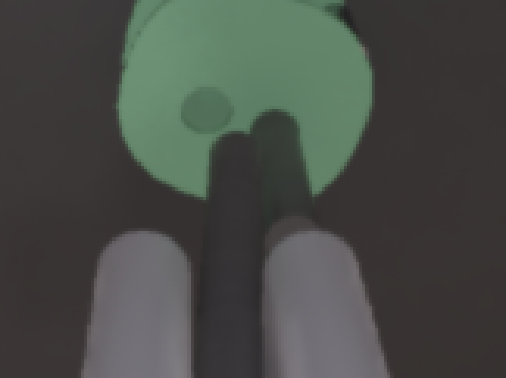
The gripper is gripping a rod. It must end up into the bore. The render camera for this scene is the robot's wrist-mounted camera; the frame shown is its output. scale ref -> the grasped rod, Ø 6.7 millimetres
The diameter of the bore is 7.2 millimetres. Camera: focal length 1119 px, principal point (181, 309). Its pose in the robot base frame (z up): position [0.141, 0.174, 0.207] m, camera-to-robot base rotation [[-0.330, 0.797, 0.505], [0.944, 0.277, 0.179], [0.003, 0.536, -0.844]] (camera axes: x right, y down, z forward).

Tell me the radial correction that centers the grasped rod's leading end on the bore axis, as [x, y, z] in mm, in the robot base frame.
[3.5, -2.2, 0.0]
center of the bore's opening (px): (206, 111)
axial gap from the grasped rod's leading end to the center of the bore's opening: 20.4 mm
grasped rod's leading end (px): (236, 155)
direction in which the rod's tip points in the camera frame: [0.06, -0.60, 0.80]
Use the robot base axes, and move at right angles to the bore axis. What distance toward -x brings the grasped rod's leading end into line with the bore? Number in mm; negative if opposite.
-3.5
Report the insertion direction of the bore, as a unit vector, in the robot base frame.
[0.00, 0.00, -1.00]
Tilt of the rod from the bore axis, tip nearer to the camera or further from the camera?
nearer
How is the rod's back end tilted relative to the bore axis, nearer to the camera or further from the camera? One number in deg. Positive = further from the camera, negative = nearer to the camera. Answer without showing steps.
4
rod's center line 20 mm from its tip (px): (233, 246)
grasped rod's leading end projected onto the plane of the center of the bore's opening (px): (230, 93)
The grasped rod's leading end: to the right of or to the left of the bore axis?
right
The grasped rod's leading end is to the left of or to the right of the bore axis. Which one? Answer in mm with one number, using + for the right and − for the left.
3.5
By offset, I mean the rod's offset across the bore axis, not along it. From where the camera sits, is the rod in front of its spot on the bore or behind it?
in front
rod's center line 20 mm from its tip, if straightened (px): (244, 233)
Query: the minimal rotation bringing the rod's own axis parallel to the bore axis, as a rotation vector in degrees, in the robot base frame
[-2, -6, 0]
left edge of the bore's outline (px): (181, 113)
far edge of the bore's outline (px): (208, 134)
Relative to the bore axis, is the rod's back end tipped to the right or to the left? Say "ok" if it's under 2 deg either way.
left
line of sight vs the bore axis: 22 deg
